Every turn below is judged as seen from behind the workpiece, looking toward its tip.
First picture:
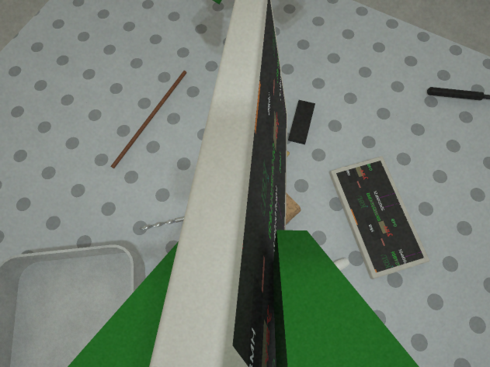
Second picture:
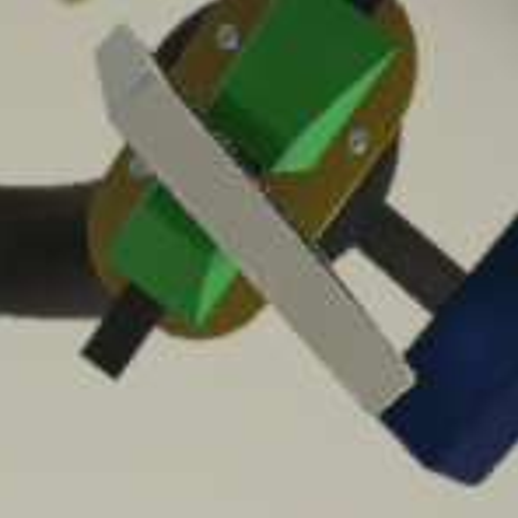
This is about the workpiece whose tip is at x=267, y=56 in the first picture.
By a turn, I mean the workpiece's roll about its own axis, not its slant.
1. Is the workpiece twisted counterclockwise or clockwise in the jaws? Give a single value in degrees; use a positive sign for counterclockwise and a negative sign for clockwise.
12
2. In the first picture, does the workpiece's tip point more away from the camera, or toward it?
away
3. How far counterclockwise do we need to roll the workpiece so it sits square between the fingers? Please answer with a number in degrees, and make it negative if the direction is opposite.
-12
